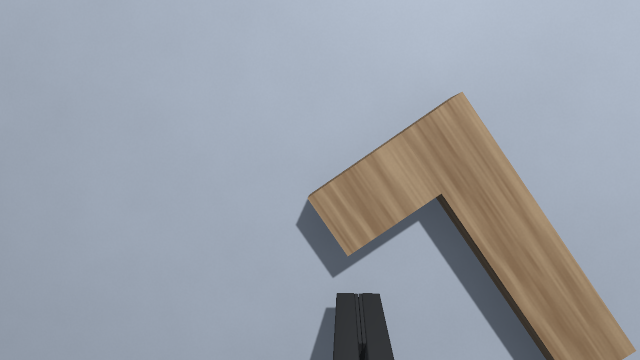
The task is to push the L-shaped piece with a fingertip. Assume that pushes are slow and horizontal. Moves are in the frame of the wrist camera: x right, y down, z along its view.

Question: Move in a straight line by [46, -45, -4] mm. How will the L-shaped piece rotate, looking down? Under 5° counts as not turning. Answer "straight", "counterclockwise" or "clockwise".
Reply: clockwise

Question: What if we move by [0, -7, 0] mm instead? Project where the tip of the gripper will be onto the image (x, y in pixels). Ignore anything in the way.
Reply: [357, 287]
